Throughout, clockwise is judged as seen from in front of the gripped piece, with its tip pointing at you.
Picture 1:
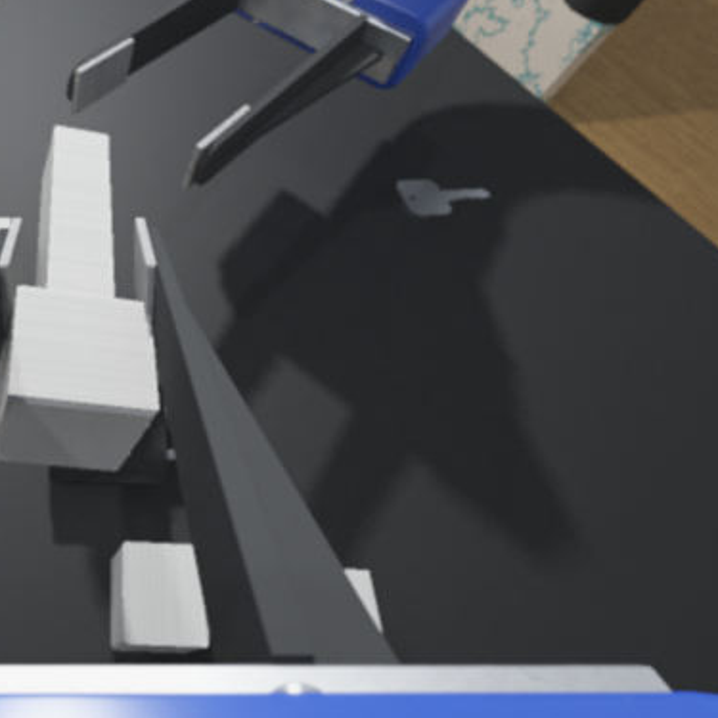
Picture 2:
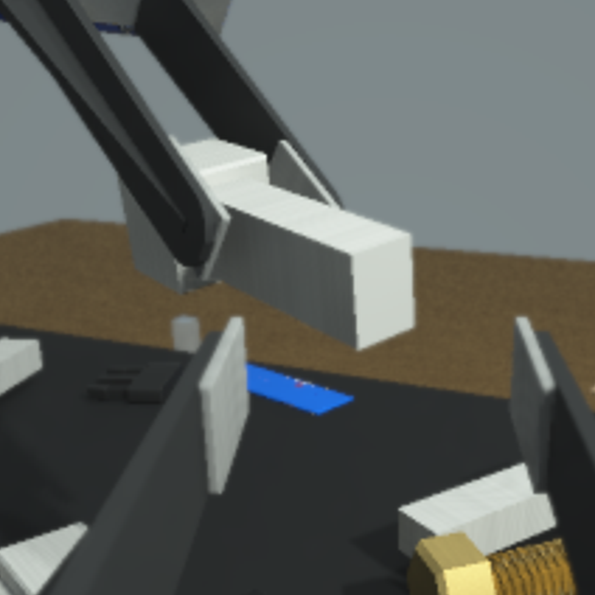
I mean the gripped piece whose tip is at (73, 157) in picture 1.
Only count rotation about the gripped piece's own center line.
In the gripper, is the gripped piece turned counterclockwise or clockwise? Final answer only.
counterclockwise

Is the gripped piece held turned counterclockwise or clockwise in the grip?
counterclockwise
